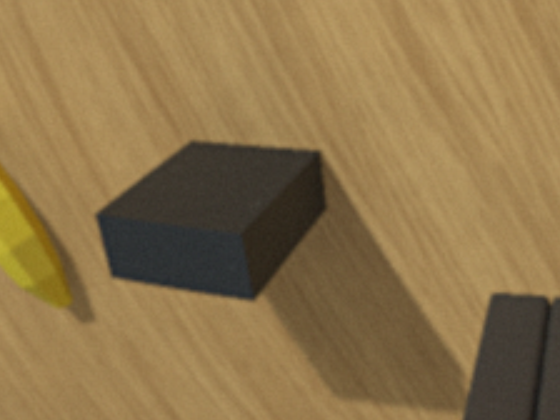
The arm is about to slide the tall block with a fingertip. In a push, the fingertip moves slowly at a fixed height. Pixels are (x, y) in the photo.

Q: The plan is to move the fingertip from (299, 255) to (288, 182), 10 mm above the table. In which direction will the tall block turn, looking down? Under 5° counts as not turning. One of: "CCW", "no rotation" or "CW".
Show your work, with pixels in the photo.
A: In the photo, it goes mostly up.
The center of mass is at (217, 212). Projected to the push's height, it's at (246, 184).
The push's line passes right of the center of mass.
Pushing up, right of the center of mass, turns it counterclockwise.
Answer: CCW
